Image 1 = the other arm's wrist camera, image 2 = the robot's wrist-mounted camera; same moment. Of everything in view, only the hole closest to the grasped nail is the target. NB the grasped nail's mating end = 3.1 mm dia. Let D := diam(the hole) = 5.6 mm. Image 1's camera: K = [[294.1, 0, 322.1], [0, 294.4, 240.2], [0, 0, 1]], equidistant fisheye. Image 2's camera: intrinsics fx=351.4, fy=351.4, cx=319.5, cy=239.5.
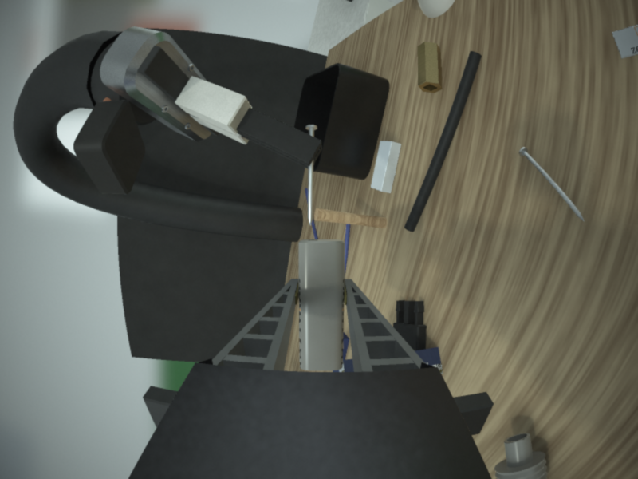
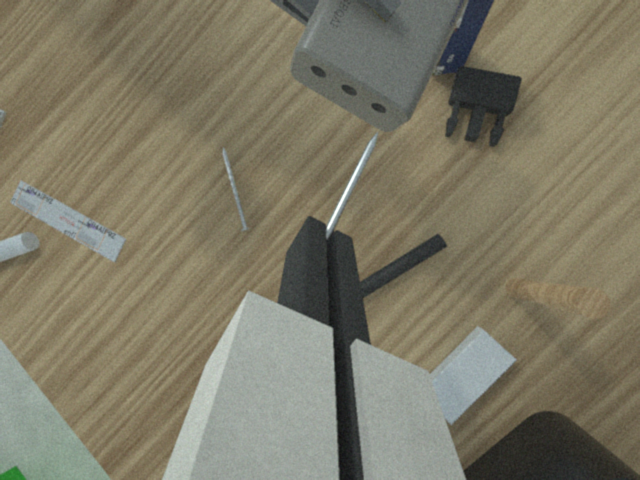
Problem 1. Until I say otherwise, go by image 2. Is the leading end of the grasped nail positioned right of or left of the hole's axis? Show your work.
Tip at (377, 132), hole at (378, 108)
Gap along the axis ≈ 8.2 mm
Pushed straight in, it lands at (388, 110)
Its miss has a component of 9.9 px right
Scale that way ≈ 3.07 px/mm
Offset = 9.9 / 3.07 = 3.2 mm
So: right
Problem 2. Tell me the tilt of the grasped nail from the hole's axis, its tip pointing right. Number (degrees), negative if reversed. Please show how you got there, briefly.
Tip at (377, 132)
30 mm back along its center line: (336, 215)
If it were straight, that would be at (337, 215)
The difference has a component of 0.7 px left
At about 3.17 px/mm, that's 0.7 / 3.17 = 0.2 mm
Its rear end leans asin(0.2 / 30) = 0° that way
So: 0
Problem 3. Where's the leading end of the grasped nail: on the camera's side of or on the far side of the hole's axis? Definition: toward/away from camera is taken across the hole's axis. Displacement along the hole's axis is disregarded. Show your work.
Image 2: tip at (377, 132), hole at (378, 108)
Image 1: tip at (310, 225), hole at (314, 239)
Let g be the gap along the axis, d the offset away from image 2's camera, and s the offset to the right in image 2
s ≈ 3.2 mm
In image 2 it looks 6.7 mm out along the axis: 0.9 g + 0.44 d - 0.01 s = 6.7
In image 1 it looks -2.1 mm across the axis (right is positive): 0.99 d - 0.17 s = -2.1
Solving: g = 8.2 mm, d = -1.6 mm
So: camera's side
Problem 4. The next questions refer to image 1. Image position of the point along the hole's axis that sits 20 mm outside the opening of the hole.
(314, 204)
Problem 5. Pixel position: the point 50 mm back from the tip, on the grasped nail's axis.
(311, 141)
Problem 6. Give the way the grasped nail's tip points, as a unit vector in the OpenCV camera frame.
[-0.01, 1.00, 0.03]
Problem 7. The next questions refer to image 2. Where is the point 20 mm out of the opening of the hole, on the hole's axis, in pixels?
(352, 161)
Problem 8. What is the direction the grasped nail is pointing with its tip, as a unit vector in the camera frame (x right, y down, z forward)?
[0.44, -0.89, 0.07]
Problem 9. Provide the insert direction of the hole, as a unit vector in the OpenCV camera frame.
[0.44, -0.90, 0.07]
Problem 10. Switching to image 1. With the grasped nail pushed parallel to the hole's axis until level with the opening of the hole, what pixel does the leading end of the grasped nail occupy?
(310, 239)
